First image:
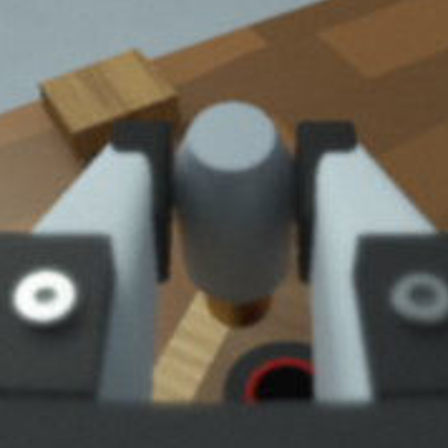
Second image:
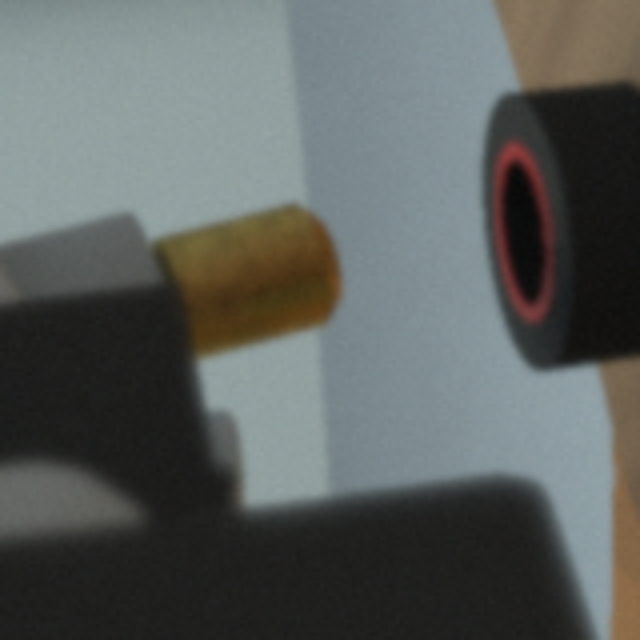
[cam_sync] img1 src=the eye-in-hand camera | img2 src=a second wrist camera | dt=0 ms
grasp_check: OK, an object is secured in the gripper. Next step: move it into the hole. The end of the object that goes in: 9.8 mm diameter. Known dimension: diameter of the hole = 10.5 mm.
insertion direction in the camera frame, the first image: [0.00, 0.75, 0.66]
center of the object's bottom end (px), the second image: (326, 259)
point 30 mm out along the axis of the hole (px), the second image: (104, 284)
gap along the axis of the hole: 12.7 mm

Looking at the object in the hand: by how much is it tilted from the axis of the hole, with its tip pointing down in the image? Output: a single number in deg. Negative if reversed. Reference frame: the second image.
-7.6

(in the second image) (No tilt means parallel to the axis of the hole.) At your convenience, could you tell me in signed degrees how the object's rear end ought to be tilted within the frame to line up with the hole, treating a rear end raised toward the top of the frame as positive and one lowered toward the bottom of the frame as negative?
+7.6°
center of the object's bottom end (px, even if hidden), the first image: (239, 303)
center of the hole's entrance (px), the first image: (287, 392)

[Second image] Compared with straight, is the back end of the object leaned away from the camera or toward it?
Toward the camera

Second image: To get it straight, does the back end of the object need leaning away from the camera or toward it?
Away from the camera
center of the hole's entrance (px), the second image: (523, 232)
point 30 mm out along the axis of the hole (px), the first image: (298, 269)
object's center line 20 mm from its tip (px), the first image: (236, 231)

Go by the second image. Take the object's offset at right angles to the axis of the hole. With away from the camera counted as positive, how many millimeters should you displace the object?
-10.7 mm

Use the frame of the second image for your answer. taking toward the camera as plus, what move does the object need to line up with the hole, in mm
+10.7 mm
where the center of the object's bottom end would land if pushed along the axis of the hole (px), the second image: (482, 240)
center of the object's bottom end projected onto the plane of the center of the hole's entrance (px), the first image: (239, 351)

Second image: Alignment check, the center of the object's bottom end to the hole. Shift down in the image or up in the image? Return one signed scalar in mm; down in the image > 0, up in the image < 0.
-0.2
